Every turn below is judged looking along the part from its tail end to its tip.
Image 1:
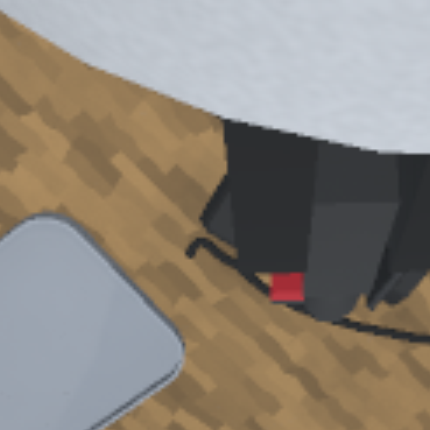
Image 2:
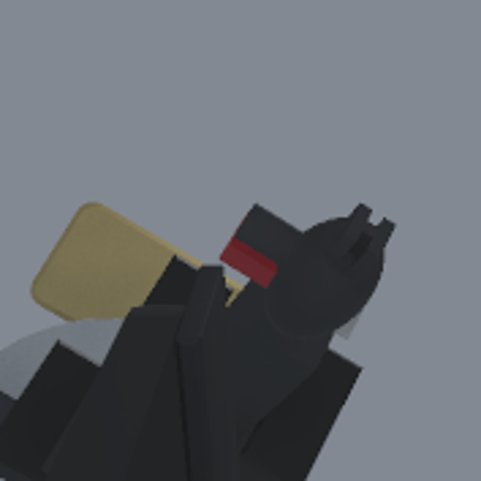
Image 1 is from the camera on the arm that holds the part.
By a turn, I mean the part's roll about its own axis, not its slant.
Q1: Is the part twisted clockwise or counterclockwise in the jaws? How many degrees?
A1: 0°
